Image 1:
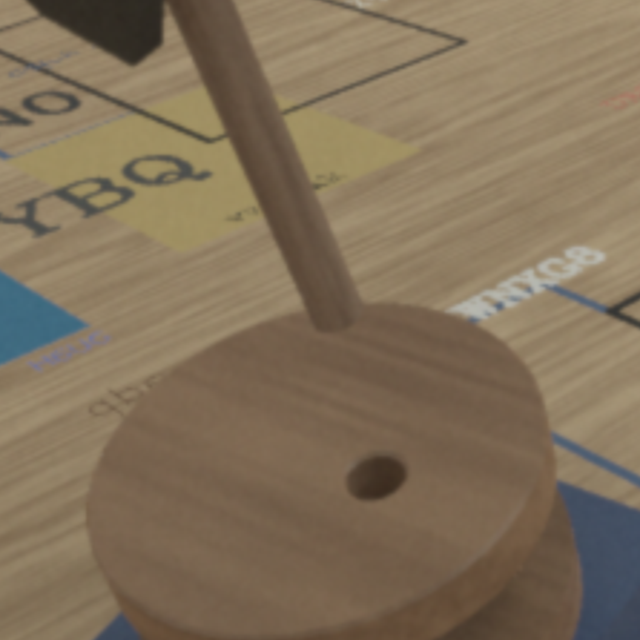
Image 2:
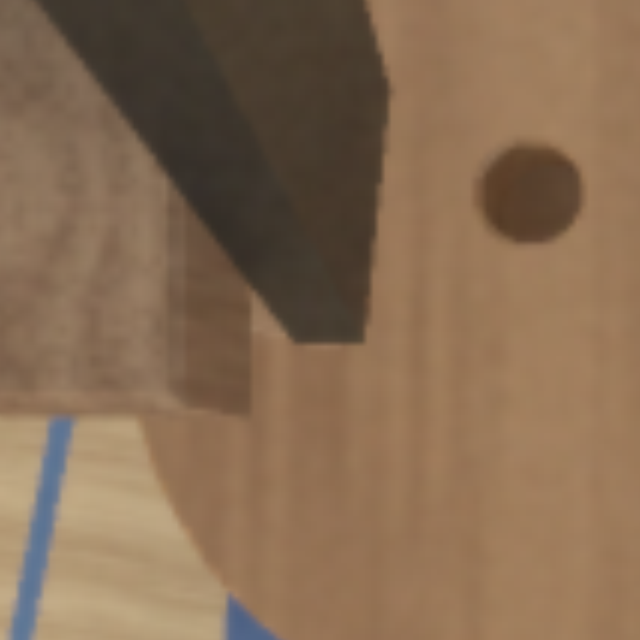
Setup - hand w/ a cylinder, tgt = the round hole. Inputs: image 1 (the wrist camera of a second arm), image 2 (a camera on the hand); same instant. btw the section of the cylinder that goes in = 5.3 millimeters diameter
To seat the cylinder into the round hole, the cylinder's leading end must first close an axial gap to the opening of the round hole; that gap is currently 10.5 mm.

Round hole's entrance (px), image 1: (374, 475)
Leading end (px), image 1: (338, 315)
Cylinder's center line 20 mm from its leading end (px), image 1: (264, 148)
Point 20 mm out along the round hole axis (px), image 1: (324, 316)
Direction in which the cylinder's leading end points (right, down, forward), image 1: [0.33, 0.73, 0.60]
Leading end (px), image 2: (322, 300)
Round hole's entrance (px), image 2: (530, 192)
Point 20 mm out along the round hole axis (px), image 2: (443, 108)
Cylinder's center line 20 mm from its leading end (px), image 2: (218, 263)
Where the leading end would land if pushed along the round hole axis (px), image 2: (376, 332)
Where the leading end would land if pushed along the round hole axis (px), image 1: (363, 394)
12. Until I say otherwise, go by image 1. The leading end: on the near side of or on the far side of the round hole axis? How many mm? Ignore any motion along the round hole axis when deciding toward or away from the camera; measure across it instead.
12.0 mm to the far side
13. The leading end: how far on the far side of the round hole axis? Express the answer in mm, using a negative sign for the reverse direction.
12.0
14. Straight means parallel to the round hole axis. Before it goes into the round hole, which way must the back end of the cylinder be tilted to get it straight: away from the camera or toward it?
The back end must be tilted 2° toward the camera.
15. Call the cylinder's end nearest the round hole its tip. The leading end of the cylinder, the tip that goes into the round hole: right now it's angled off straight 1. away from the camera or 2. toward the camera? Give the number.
2
